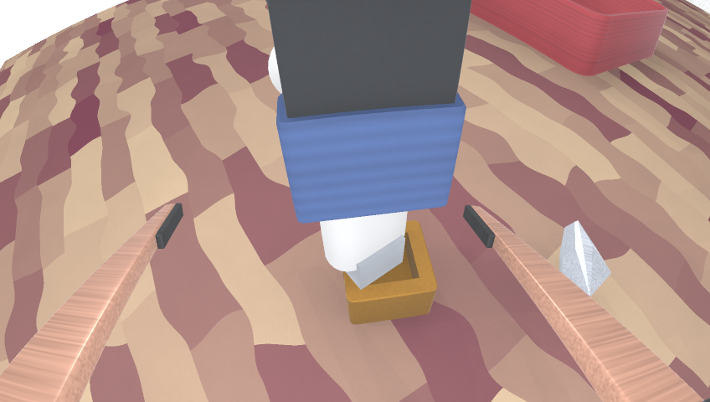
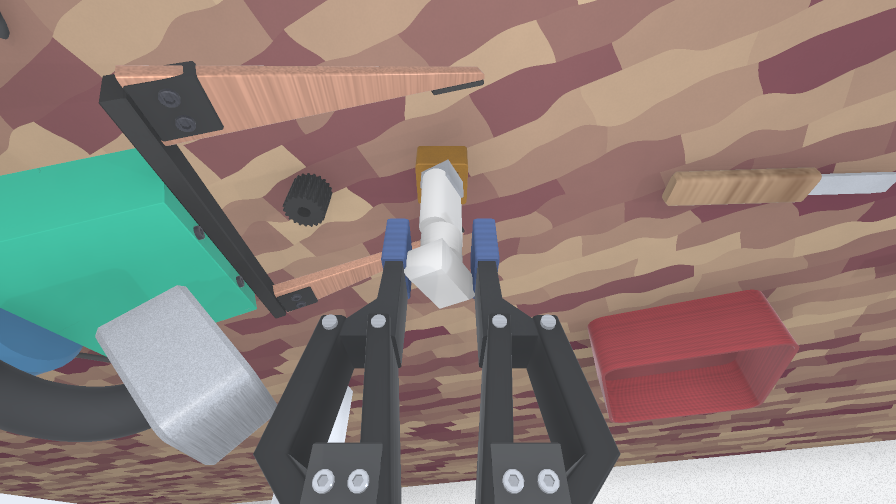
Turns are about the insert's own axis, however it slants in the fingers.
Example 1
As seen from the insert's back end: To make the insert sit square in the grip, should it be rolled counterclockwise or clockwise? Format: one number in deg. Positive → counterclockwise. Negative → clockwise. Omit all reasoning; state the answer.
-29
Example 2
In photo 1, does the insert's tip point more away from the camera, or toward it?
away
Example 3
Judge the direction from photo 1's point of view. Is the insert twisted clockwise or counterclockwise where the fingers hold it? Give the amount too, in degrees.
counterclockwise, 29°
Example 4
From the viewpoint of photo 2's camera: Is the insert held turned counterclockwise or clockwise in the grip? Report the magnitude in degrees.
counterclockwise, 29°
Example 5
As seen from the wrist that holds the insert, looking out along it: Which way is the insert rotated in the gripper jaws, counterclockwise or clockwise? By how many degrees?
counterclockwise, 29°
